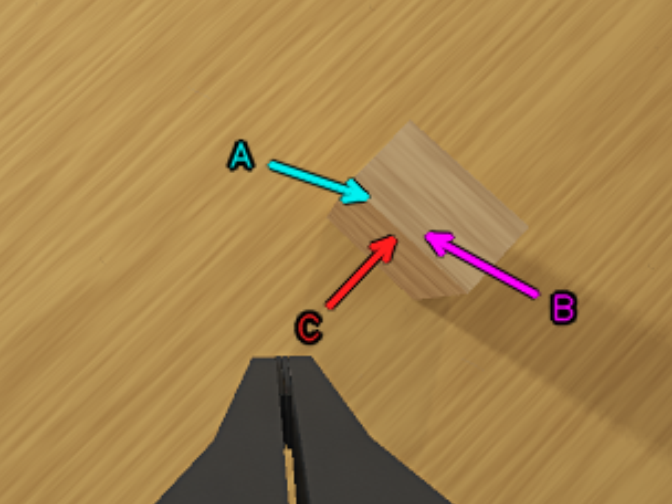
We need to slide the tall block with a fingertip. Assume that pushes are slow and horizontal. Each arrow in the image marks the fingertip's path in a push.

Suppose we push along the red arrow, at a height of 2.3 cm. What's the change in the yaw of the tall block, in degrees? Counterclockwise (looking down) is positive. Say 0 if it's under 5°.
0
